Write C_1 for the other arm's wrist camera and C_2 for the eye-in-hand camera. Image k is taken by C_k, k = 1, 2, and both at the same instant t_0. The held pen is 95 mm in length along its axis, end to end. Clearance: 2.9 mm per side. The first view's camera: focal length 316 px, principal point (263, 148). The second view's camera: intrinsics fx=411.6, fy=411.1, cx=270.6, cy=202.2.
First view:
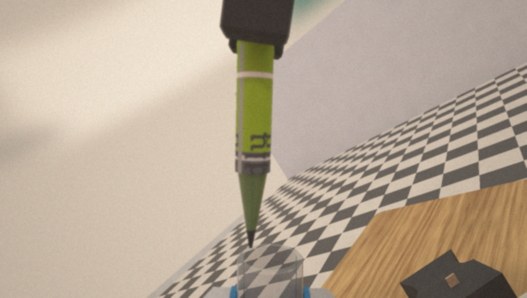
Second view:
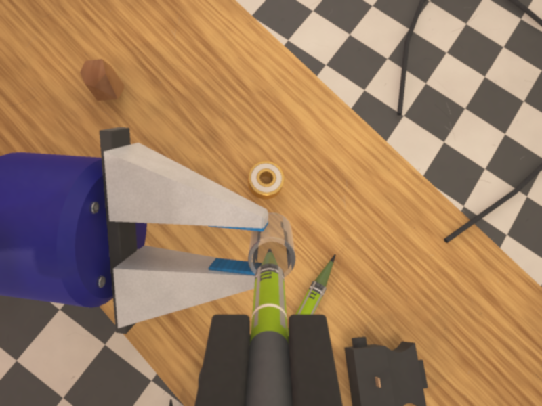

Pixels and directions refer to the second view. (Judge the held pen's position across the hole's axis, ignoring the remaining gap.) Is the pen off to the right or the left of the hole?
It's off to the left.
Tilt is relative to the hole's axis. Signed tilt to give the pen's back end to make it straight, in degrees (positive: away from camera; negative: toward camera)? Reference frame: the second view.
-2°
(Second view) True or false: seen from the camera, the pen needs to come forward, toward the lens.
False
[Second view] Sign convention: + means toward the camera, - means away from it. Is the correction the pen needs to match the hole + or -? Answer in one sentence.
The correction is -.
